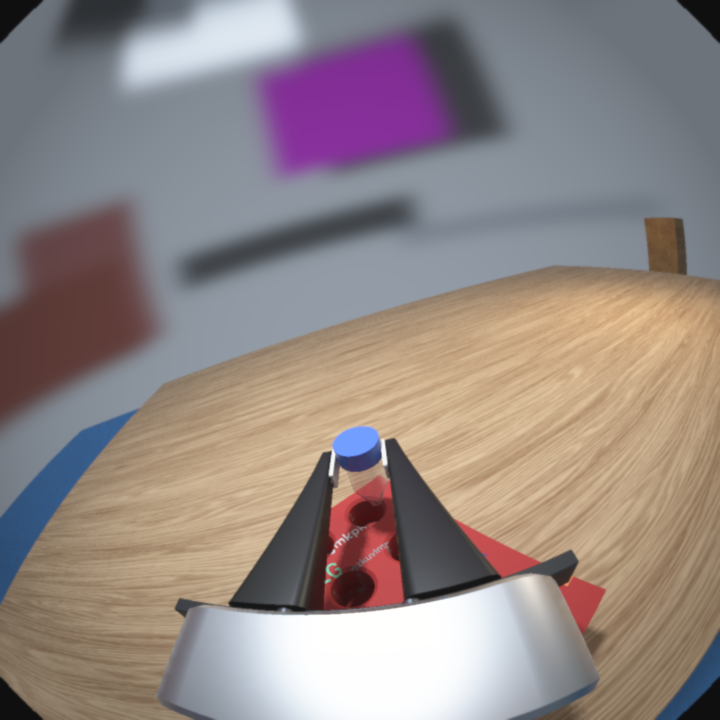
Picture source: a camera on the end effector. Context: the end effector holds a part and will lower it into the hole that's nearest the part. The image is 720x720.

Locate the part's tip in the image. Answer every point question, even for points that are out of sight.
(376, 502)

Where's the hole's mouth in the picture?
(365, 511)

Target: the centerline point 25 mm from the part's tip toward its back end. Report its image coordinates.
(367, 475)

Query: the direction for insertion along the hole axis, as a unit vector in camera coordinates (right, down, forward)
[0.24, 0.92, 0.31]

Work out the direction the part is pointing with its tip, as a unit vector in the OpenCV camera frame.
[0.25, 0.90, 0.36]

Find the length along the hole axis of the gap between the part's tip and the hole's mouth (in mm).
3

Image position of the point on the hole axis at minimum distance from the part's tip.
(364, 508)

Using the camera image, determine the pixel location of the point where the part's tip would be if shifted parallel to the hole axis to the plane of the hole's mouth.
(377, 505)

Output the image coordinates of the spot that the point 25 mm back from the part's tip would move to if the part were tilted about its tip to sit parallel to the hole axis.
(367, 473)

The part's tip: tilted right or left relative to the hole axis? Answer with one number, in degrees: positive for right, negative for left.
+1

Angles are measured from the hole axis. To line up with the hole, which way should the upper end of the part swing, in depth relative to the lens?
Away from the lens

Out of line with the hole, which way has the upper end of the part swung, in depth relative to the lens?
Toward the lens

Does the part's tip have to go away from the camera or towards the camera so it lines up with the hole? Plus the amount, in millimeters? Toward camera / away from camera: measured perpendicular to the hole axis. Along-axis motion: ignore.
1 mm towards

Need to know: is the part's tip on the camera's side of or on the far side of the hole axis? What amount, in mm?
1 mm to the far side

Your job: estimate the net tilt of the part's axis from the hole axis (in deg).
3
